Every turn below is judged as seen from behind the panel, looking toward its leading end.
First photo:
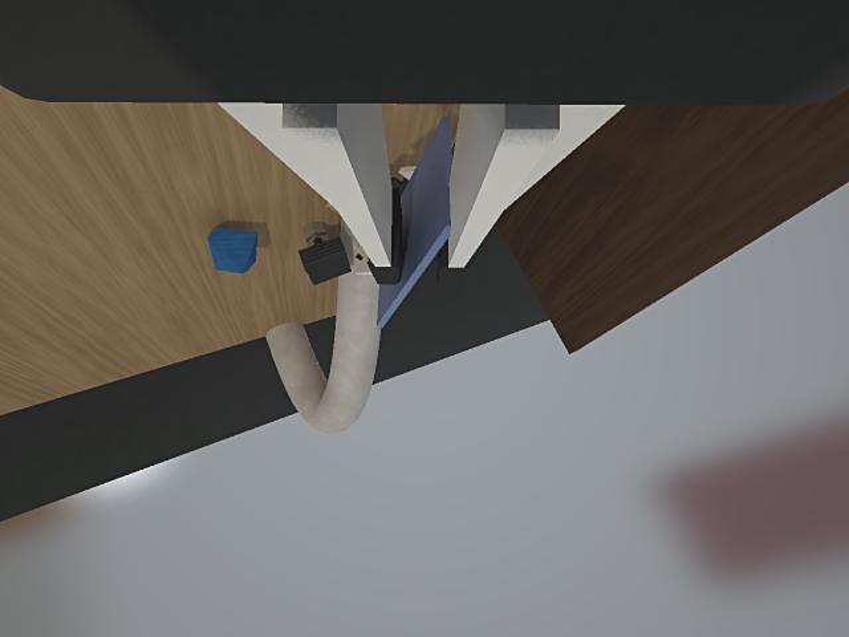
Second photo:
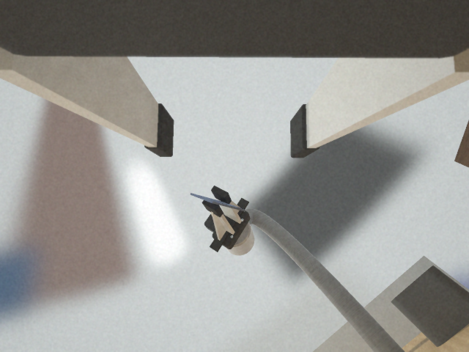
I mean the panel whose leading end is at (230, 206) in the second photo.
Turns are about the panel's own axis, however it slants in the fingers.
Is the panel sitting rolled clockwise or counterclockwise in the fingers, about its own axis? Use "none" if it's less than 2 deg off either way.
clockwise
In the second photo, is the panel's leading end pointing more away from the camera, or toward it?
toward
